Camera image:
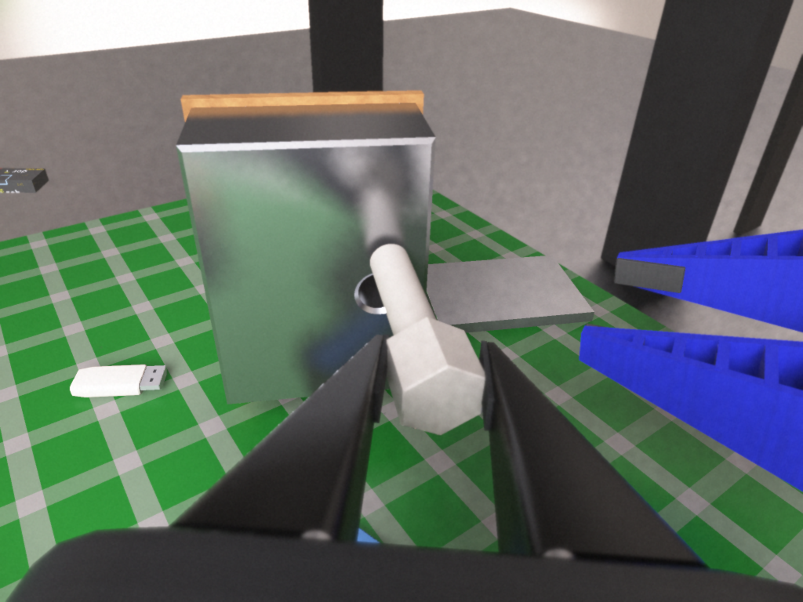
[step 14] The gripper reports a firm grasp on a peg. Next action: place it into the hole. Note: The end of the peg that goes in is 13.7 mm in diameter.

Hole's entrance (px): (379, 293)
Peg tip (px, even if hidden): (388, 258)
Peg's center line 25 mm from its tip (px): (404, 299)
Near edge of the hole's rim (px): (375, 276)
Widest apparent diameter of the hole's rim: 42 px
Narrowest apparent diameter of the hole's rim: 34 px
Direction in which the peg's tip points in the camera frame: [-0.22, -0.58, 0.78]
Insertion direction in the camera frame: [-0.16, -0.57, 0.81]
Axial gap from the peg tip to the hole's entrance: 1.5 mm
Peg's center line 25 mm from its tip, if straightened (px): (399, 298)
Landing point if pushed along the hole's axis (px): (387, 256)

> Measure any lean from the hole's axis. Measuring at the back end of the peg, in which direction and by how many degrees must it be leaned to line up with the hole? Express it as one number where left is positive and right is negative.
+3.4°

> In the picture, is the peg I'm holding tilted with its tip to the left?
Yes

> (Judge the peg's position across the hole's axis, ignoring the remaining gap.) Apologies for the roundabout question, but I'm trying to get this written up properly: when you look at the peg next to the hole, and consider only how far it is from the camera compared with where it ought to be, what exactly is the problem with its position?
It's too close to the camera

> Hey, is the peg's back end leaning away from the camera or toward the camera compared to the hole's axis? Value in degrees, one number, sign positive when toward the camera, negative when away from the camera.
-2.1

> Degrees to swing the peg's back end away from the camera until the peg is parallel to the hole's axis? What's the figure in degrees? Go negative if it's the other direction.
-2.1
